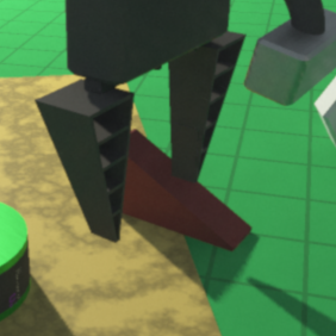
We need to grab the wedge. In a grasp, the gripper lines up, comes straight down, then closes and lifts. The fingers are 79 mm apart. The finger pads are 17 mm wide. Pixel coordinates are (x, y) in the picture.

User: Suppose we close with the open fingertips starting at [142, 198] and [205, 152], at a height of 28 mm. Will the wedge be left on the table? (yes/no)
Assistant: no
